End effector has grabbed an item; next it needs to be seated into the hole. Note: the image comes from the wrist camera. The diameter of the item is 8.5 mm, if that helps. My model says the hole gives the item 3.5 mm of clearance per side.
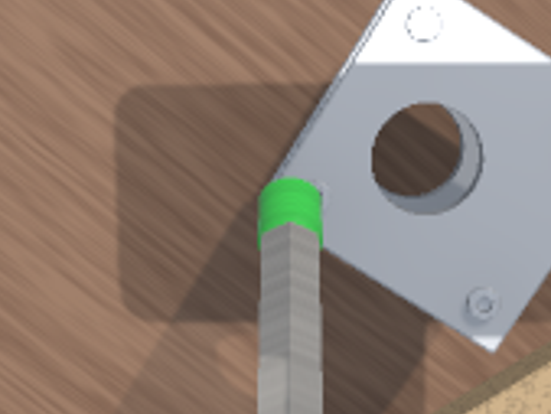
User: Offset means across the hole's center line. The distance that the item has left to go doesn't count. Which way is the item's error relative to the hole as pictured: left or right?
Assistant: Left
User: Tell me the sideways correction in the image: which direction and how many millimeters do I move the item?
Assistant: Right, 19 mm
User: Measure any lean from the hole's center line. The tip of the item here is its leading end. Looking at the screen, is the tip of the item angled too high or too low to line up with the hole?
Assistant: Too high
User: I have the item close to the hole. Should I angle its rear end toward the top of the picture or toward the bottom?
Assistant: Top
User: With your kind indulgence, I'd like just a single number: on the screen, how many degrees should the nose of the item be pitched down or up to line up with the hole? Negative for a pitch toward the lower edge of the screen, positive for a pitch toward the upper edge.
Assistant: -31°
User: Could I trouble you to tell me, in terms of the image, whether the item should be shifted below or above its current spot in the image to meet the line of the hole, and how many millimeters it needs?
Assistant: Above, 5 mm
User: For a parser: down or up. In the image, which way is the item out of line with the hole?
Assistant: down
